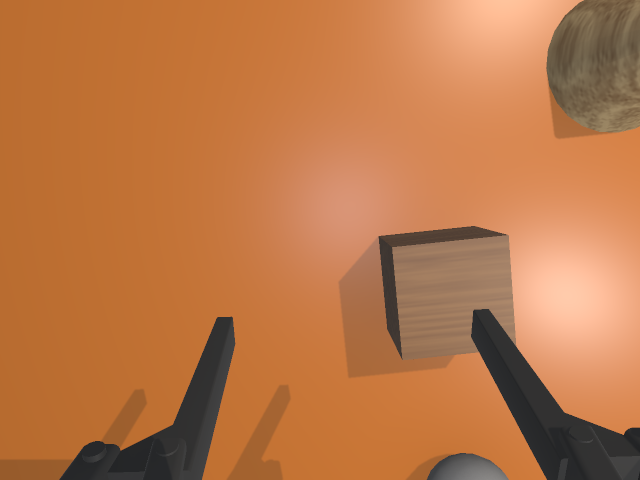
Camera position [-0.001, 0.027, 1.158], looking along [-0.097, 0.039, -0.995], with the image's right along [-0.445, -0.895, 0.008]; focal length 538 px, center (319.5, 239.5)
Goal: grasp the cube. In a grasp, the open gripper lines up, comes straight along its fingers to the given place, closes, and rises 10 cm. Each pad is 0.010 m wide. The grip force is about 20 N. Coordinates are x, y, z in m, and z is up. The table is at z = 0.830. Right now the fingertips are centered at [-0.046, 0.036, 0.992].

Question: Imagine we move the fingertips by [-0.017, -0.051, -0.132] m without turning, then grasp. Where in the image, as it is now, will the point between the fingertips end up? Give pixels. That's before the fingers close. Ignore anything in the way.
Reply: [432, 250]

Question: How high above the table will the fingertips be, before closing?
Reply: 0.031 m

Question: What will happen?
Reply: It's held firmly, and lifts cleanly.

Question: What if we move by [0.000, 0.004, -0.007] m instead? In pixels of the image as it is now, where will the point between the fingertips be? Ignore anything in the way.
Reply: [340, 327]

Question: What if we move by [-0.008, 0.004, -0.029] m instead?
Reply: [346, 329]
